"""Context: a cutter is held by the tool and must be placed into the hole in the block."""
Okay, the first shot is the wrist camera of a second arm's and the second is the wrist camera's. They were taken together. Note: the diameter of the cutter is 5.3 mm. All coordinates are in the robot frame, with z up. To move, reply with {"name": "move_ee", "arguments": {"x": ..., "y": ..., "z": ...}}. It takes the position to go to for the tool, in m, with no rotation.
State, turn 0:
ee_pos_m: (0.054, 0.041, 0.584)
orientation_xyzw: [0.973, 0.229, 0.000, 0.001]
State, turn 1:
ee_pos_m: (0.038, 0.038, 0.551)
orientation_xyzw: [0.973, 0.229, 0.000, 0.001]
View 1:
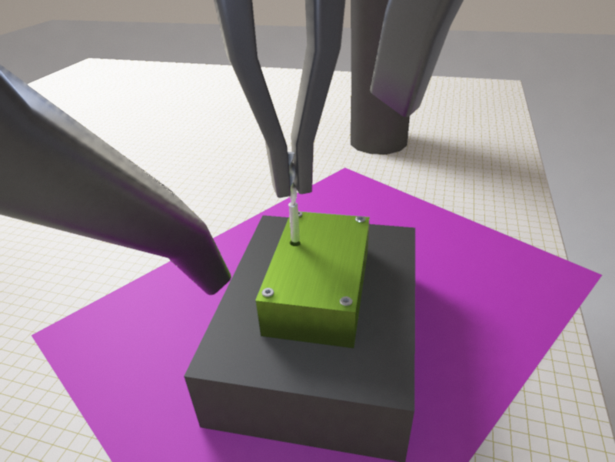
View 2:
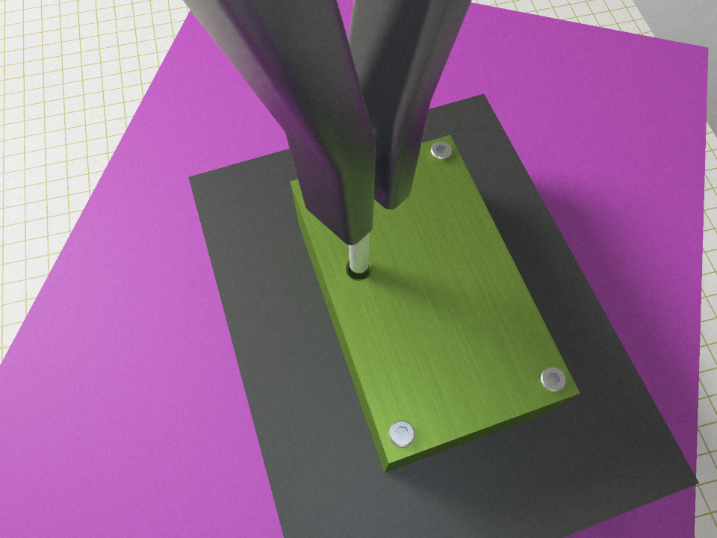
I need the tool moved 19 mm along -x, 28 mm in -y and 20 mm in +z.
{"name": "move_ee", "arguments": {"x": 0.019, "y": 0.010, "z": 0.571}}
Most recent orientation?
[0.973, 0.229, 0.000, 0.001]
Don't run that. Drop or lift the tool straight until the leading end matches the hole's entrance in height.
{"name": "move_ee", "arguments": {"x": 0.038, "y": 0.038, "z": 0.549}}
